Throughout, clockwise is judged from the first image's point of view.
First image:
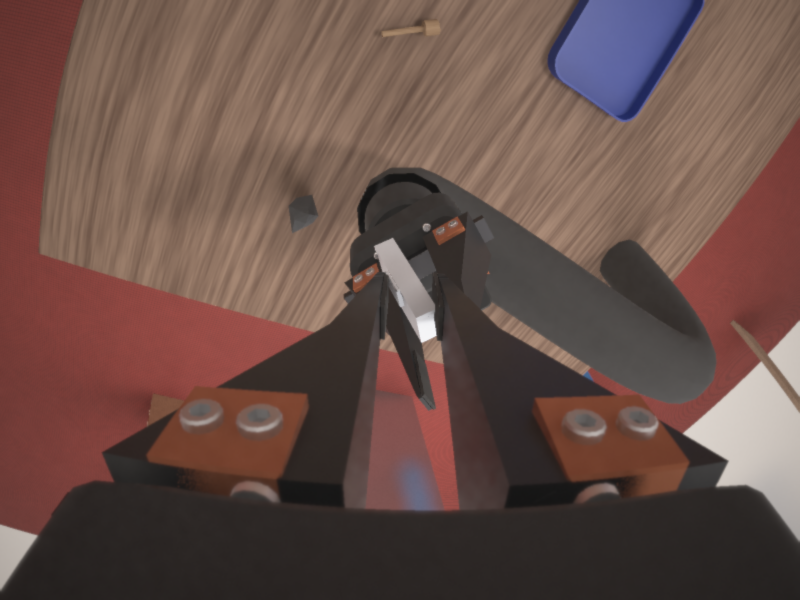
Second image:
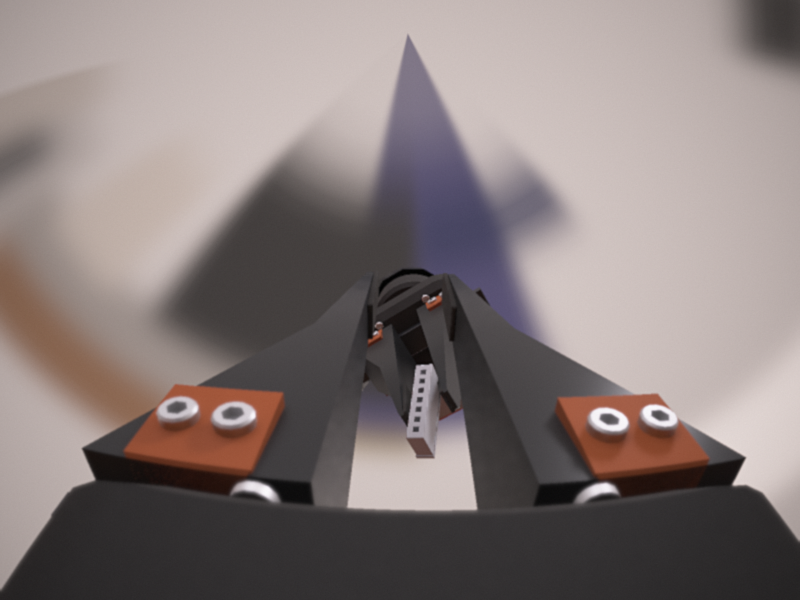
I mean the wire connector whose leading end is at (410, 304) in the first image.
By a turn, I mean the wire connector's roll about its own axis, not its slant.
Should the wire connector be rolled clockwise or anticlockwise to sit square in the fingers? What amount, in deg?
Clockwise, 26°
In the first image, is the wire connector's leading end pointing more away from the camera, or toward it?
Away
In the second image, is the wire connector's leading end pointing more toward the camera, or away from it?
Toward
